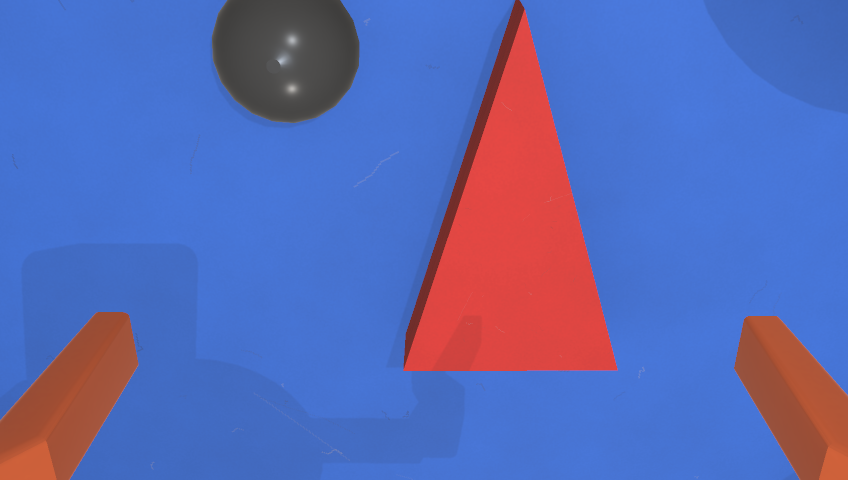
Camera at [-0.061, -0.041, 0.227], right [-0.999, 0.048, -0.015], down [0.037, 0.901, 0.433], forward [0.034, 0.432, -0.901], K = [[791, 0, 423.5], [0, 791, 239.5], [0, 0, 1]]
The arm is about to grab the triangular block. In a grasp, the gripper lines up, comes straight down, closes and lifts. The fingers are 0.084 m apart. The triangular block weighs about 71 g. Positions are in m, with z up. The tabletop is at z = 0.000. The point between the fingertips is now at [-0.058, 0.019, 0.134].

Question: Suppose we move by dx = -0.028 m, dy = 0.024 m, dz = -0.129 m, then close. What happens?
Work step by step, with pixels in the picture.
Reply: Open fingertips: [392, 168] and [675, 169]
Their height above the table: 0.005 m
Way in: clear.
The fingers overlap it by 0.017 m from their tips.
Width at the pads: 0.030 m
Once gripped, the pads press on it about 15° from head-on.
Weight: about 71 g
Center of mass: [511, 250], 0.024 m horizontally from the middle of where it's gripped
The pads can hold that.
Answer: It's held firmly, and lifts cleanly.
